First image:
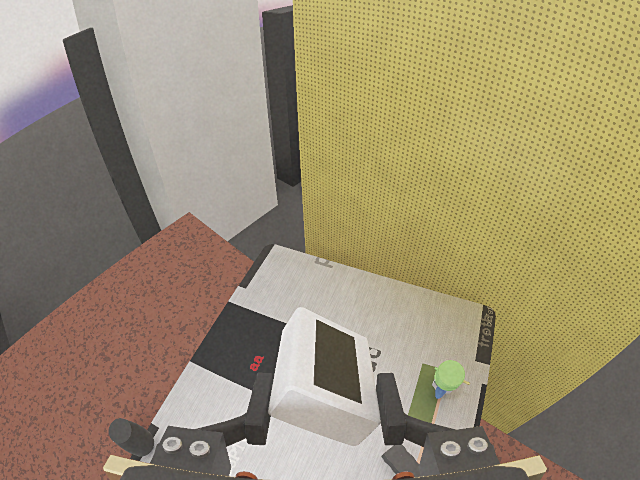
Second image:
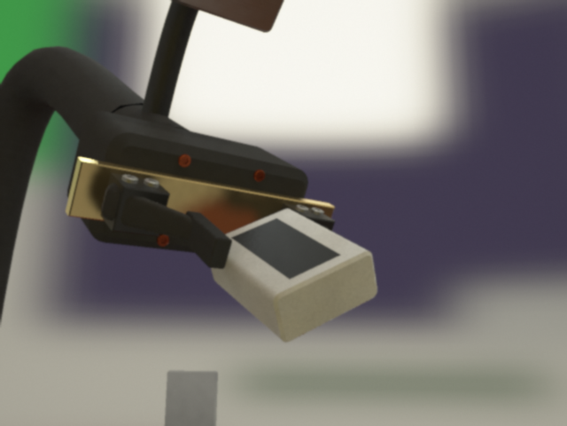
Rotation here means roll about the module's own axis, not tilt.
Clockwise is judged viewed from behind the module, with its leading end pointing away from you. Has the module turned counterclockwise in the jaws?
no

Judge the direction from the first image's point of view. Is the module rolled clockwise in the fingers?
yes
